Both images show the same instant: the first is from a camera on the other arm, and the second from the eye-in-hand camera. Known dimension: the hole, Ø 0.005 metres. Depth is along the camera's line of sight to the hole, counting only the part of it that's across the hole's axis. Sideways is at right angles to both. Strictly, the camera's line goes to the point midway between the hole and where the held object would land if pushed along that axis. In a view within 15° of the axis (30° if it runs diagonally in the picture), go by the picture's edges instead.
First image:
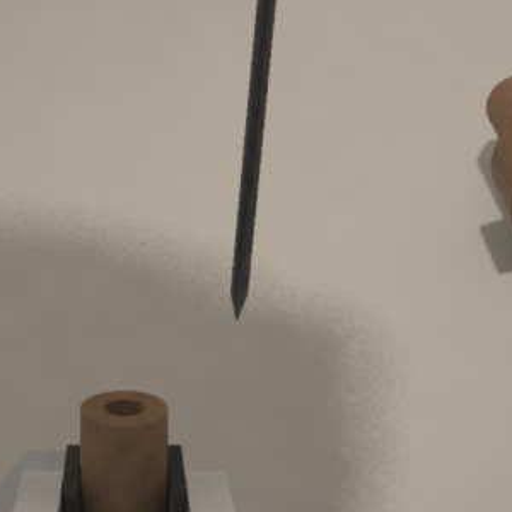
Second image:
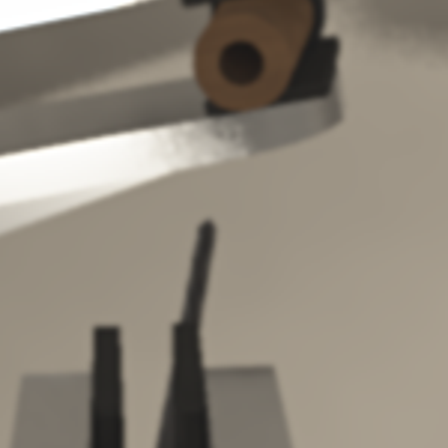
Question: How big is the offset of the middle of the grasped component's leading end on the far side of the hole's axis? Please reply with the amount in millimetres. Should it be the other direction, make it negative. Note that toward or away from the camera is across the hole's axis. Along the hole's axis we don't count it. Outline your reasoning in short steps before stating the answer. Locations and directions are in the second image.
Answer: The second image: leading end at [209, 219], hole at [241, 63]
The first image: leading end at [236, 319], hole at [124, 407]
Let g be the gap along the axis, d the offset away from the second image's camera, and s the offset to the right in the second image
s ≈ 4.2 mm
In the second image it looks 15.4 mm out along the axis: 0.28 g + 0.96 d - 0.04 s = 15.4
In the first image it looks 9.8 mm out along the axis: 0.92 g - 0.24 d + 0.32 s = 9.8
Solving: g = 12.5 mm, d = 12.6 mm
Final answer: 12.6
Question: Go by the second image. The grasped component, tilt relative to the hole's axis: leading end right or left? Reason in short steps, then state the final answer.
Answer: Leading end at [209, 219]
30 mm back along its center line: [186, 347]
If it were straight, that would be at [157, 332]
The difference has a component of 32.6 px right
At about 11.57 px/mm, that's 32.6 / 11.57 = 2.8 mm
Its back end leans asin(2.8 / 30) = 5° that way, so its leading end points left
Final answer: left
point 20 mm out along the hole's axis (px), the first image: [124, 245]
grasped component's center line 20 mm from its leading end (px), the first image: [253, 138]
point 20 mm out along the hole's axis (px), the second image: [213, 115]
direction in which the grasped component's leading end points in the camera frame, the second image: [0.09, -0.35, 0.93]
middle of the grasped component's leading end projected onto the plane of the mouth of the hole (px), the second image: [226, 181]
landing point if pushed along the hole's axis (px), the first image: [232, 422]
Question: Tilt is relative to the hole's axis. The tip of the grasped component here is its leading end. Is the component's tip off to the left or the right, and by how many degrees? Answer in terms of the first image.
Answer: The left, 3°
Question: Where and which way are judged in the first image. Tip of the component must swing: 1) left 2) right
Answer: 2
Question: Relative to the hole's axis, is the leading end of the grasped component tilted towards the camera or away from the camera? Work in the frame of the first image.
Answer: towards
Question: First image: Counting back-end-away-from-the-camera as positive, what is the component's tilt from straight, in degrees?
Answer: 4 degrees
